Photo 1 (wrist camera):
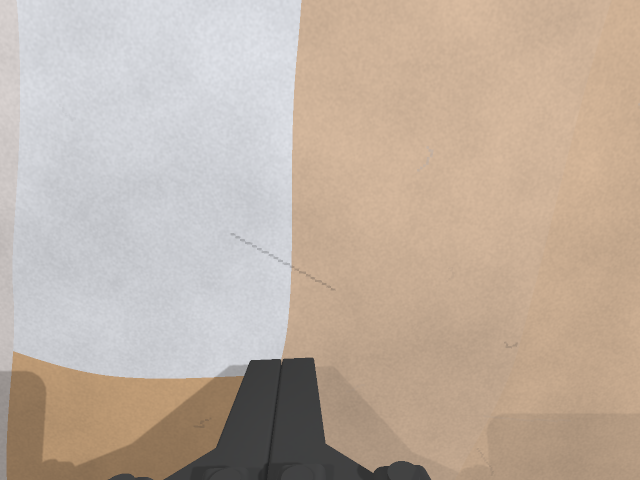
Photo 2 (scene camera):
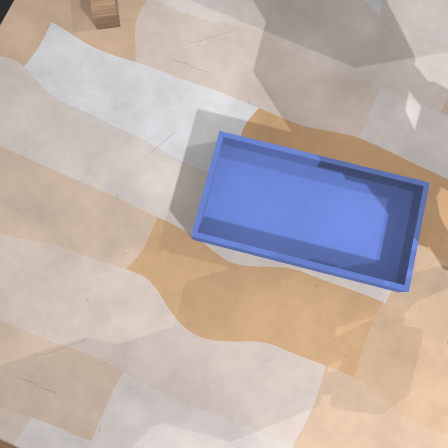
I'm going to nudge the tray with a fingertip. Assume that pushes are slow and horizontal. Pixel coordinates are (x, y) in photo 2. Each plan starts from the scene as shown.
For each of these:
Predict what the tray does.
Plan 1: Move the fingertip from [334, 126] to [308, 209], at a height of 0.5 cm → It slides along with almost no turn.
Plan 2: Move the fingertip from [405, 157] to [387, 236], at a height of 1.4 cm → It slides, and turns clockwise by about 25° (seen from above).
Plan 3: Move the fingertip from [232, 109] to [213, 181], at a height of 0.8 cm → It slides, and turns counterclockwise by about 20° (seen from above).
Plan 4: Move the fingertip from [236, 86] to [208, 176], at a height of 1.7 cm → It slides, and turns counterclockwise by about 20° (seen from above).
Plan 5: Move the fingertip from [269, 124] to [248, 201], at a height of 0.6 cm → It slides, and turns counterclockwise by about 25° (seen from above).
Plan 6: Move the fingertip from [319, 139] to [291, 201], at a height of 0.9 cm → It slides, and turns counterclockwise by about 15° (seen from above).
